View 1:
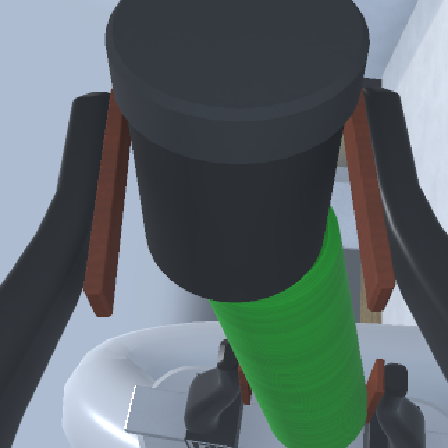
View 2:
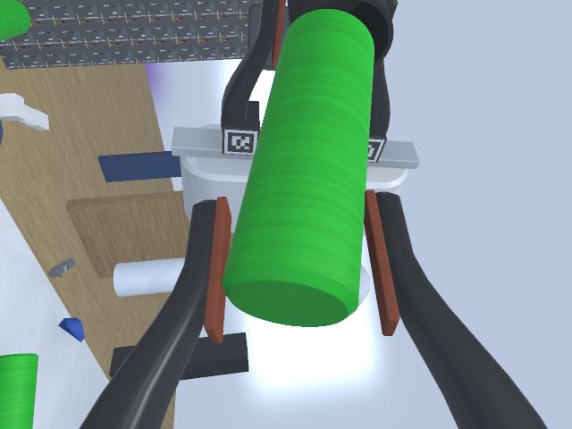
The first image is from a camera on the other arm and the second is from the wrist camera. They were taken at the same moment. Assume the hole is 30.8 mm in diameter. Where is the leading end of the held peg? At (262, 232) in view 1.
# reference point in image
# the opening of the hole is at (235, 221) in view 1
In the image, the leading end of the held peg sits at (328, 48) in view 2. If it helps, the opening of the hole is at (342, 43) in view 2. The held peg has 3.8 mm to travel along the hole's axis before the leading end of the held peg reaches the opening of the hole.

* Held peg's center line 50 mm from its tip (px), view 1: (297, 345)
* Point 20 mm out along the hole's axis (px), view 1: (234, 278)
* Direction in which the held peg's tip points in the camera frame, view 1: [-0.20, -0.68, -0.70]
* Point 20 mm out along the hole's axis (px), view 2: (350, 85)
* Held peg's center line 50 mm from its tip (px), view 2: (309, 166)
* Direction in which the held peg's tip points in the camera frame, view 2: [0.14, -0.83, 0.54]
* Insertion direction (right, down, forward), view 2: [-0.07, -0.86, 0.50]
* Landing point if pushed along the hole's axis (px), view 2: (327, 41)
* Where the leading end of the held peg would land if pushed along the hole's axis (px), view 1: (262, 220)
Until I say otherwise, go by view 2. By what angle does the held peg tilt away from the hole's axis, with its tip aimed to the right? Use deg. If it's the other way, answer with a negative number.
11
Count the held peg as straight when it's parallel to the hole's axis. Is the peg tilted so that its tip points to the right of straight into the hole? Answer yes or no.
yes
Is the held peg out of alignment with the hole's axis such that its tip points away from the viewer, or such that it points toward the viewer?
Away
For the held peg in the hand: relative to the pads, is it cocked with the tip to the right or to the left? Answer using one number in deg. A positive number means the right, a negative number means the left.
10
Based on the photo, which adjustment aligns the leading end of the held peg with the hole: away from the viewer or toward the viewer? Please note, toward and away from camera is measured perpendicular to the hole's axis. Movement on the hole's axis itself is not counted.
Away
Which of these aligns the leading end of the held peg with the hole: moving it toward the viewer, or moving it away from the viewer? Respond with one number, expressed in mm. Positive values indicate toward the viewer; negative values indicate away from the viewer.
-2.1
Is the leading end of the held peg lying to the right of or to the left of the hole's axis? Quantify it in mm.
Left, 4.8 mm
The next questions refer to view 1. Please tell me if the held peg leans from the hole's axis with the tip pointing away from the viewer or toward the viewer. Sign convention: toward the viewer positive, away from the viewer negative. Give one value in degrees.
2
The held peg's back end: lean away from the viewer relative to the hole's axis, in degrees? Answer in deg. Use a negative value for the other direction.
2
